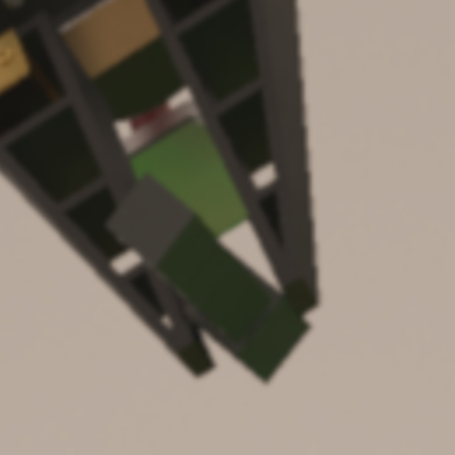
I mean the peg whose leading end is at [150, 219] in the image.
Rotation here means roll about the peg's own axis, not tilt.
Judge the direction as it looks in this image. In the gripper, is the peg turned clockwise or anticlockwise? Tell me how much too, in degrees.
22 degrees anticlockwise
